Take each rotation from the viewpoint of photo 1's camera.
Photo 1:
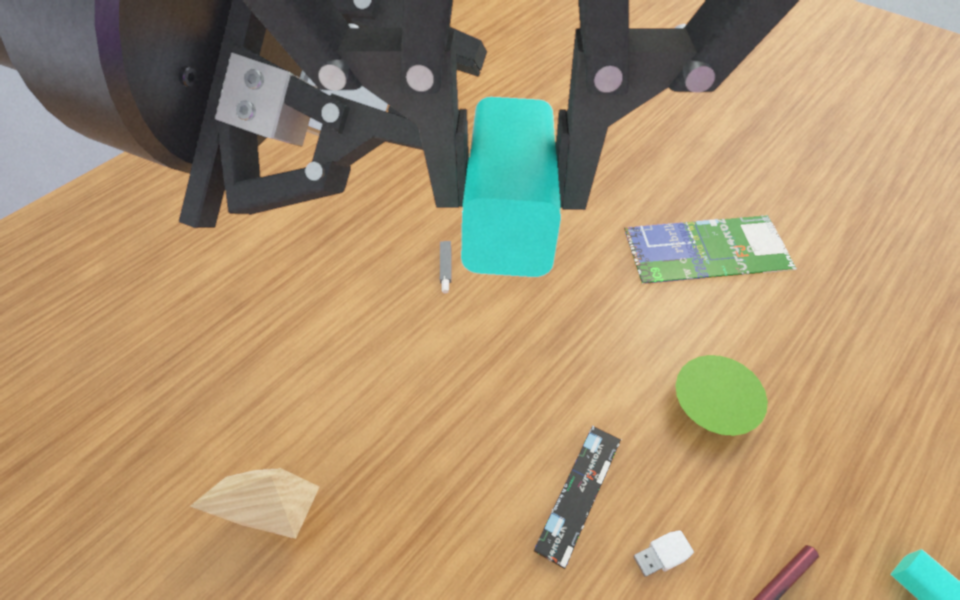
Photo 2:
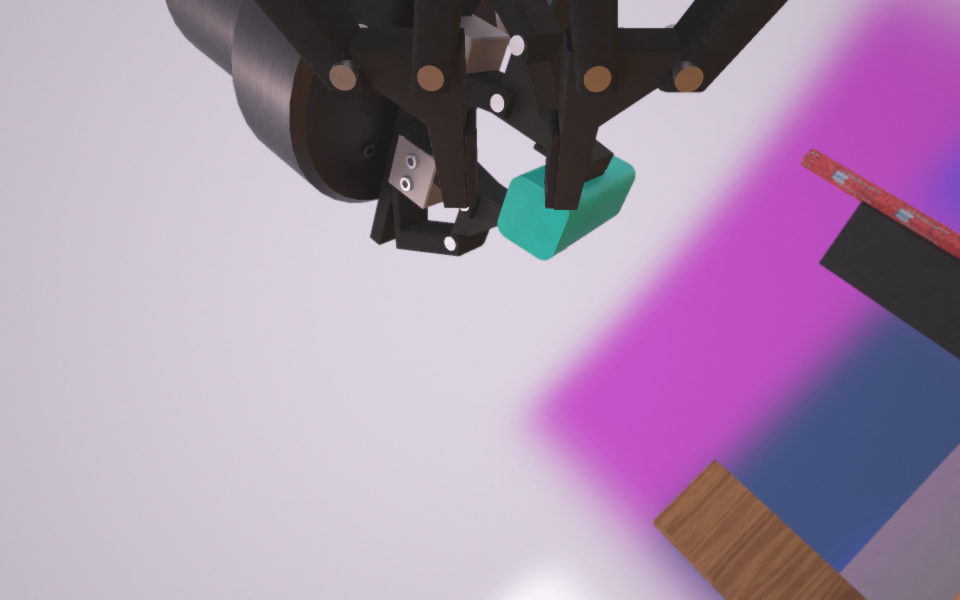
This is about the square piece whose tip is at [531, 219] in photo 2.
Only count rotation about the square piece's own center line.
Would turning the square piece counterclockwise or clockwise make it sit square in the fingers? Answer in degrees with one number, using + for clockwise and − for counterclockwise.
-3
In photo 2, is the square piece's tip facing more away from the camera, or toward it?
Toward
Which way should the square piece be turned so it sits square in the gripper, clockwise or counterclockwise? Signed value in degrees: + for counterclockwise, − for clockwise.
3
